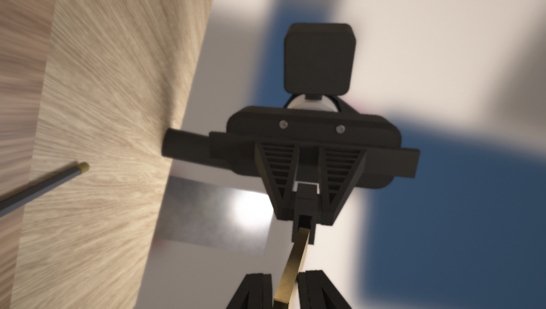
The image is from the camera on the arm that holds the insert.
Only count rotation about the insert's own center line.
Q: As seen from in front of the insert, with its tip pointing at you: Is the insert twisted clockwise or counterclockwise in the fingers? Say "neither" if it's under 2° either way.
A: Counterclockwise
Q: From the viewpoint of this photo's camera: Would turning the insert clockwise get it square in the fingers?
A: No
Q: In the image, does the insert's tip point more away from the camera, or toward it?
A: Away
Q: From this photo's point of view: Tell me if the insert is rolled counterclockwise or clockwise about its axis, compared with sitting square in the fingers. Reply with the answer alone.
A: Clockwise
